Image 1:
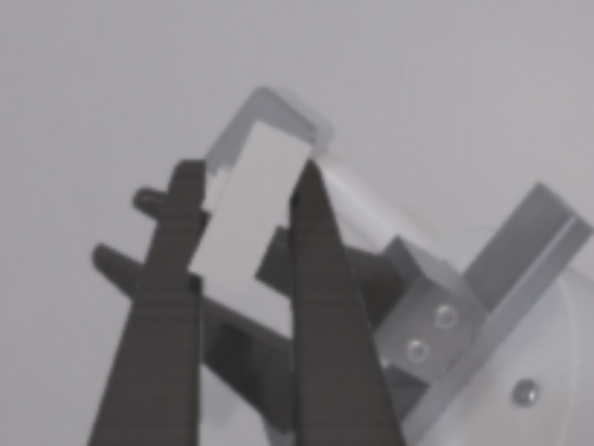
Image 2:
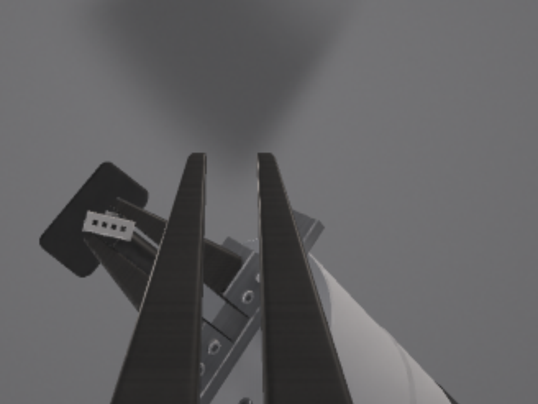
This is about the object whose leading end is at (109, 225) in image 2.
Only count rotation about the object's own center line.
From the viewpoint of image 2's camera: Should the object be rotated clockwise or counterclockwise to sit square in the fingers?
clockwise
